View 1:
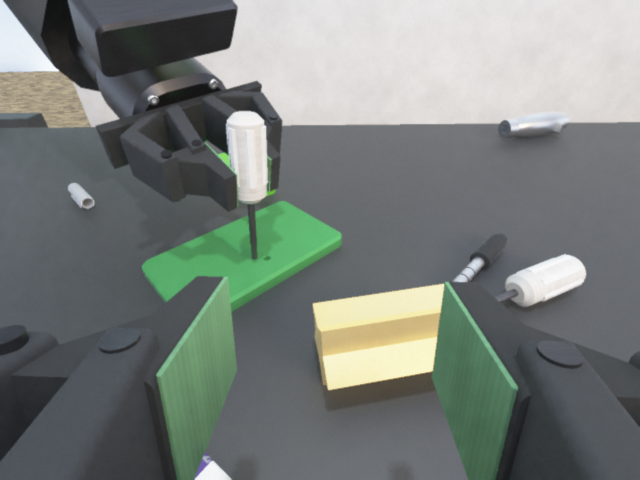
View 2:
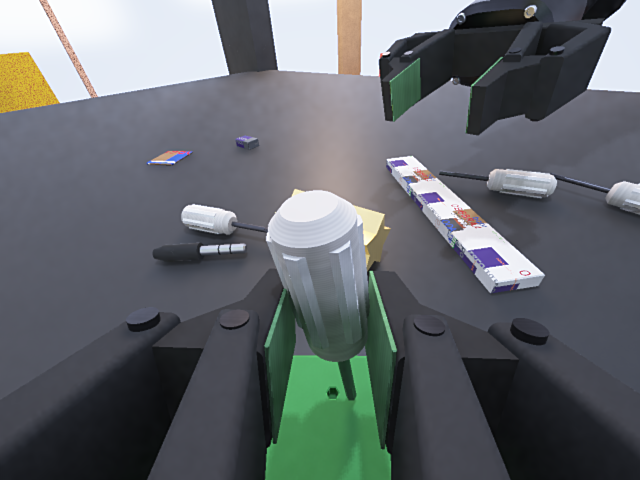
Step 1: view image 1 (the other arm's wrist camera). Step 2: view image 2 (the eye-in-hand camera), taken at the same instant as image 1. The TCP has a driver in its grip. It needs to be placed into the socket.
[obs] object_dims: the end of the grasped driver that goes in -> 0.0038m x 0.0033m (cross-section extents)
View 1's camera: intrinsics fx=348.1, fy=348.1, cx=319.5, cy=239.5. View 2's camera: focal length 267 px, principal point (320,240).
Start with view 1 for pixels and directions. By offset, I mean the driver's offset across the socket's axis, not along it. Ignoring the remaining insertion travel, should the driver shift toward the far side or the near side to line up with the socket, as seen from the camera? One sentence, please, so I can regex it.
It should shift toward the far side.

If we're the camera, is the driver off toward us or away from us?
toward us

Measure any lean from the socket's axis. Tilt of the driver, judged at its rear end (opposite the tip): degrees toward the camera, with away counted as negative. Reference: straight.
-2°

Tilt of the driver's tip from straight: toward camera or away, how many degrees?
Toward, 2°

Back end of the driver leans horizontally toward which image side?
Right

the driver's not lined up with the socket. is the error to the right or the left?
to the left

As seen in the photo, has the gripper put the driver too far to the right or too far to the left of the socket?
It has put it too far to the left.
